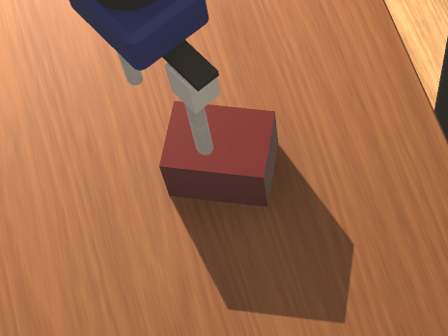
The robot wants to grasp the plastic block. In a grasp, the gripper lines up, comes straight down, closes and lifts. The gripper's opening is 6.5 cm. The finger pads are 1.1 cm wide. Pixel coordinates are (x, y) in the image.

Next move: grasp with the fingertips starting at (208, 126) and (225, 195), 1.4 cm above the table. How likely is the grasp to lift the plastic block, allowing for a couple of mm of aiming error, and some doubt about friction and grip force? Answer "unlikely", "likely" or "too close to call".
too close to call
